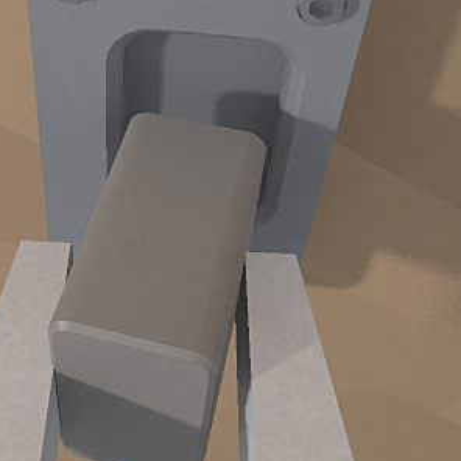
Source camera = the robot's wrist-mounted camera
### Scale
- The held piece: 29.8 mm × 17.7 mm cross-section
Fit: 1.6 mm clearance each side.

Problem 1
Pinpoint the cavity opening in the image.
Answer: [197, 140]
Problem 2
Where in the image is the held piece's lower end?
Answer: [192, 197]
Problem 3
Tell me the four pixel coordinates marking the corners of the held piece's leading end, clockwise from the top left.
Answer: [136, 110], [263, 134], [240, 271], [134, 248]
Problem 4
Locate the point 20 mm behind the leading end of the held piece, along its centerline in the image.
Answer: [157, 316]
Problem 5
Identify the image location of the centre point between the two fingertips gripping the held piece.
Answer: [156, 271]
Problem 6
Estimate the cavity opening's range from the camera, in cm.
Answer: 11.5 cm
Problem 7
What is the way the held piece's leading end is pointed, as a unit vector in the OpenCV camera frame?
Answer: [0.27, -0.67, 0.69]
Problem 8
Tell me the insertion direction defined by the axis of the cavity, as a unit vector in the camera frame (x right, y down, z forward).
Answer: [0.13, -0.70, 0.70]
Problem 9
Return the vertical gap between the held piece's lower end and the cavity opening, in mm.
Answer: 4
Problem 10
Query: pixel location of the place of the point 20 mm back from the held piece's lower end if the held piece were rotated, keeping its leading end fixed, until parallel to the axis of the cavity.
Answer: [179, 321]
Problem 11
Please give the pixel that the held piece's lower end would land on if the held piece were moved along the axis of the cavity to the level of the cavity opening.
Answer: [194, 175]
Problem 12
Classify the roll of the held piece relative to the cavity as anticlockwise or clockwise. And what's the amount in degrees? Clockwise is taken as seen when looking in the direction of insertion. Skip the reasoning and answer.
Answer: 1° anticlockwise
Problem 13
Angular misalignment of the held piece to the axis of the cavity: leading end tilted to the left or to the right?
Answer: Right
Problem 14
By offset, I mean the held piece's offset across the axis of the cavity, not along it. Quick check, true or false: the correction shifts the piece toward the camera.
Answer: True
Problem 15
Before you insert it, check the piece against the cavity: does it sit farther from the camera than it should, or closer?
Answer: Farther
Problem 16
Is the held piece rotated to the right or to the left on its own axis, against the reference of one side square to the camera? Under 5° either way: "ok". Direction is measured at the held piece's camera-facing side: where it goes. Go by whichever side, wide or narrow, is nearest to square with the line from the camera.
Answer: Left
